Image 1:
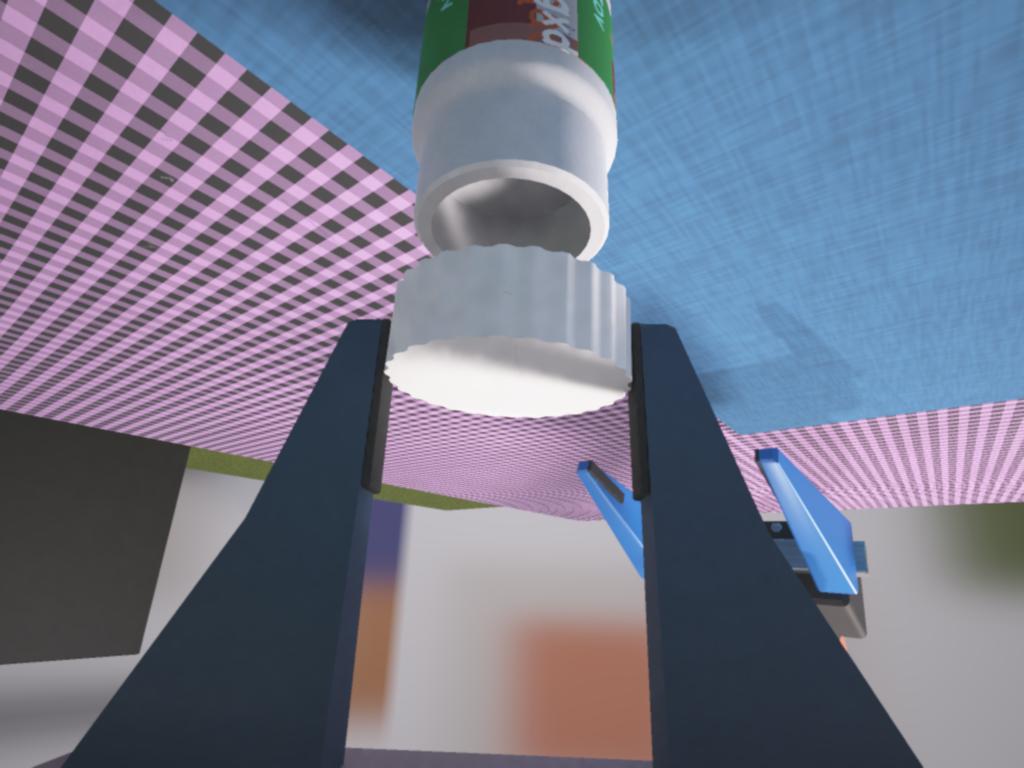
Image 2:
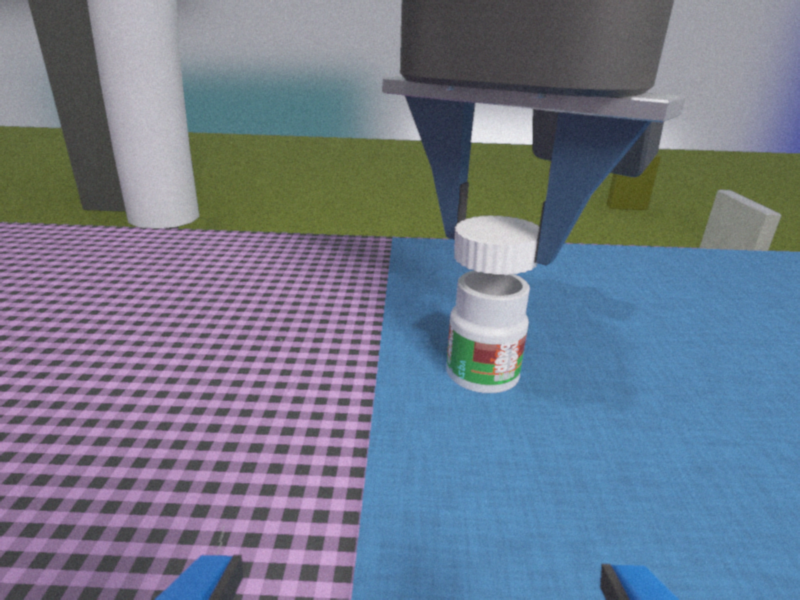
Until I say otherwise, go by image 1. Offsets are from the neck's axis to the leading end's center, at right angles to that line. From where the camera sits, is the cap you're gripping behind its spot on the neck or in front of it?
Behind

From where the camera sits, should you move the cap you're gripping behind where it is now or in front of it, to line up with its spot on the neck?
In front

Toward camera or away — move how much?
1.4 mm toward the camera.

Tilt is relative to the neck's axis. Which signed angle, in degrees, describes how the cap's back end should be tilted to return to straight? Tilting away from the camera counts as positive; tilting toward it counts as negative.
-2°

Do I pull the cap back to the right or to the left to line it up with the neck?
left

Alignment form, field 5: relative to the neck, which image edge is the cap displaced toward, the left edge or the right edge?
Right edge
